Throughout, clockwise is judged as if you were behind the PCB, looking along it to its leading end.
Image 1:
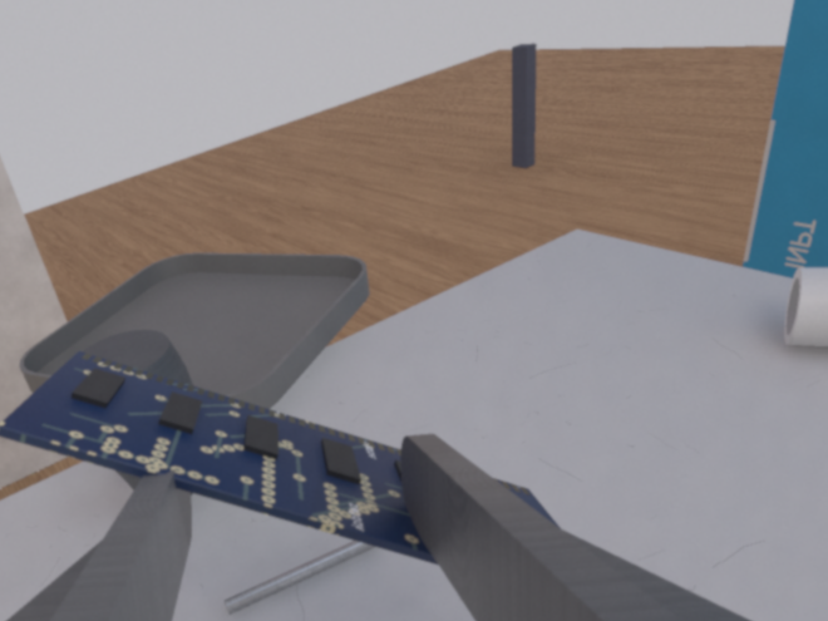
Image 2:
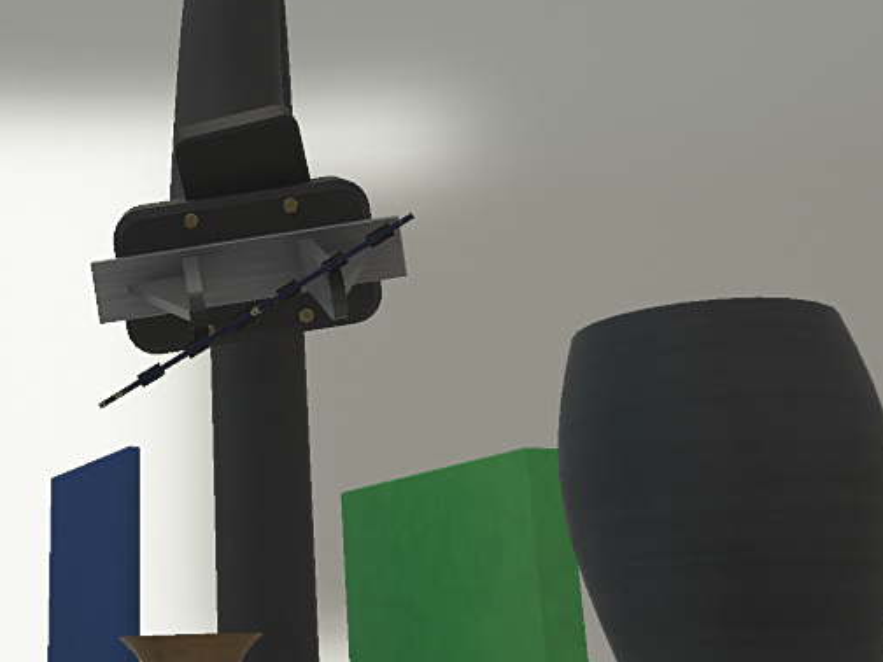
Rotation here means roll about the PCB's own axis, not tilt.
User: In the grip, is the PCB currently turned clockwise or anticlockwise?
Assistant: Clockwise
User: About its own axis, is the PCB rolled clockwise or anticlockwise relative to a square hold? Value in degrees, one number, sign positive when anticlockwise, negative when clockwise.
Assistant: -22
